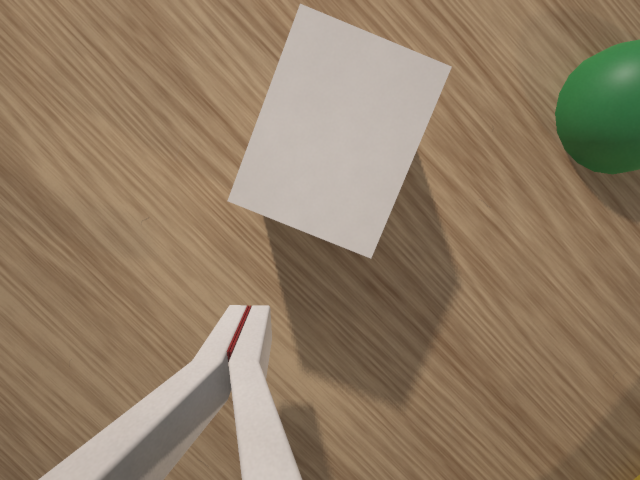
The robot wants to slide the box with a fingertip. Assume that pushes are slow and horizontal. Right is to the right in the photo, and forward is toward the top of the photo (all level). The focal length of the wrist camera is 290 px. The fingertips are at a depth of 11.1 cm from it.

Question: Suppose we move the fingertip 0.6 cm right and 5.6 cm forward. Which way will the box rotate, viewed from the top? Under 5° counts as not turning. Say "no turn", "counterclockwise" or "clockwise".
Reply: clockwise
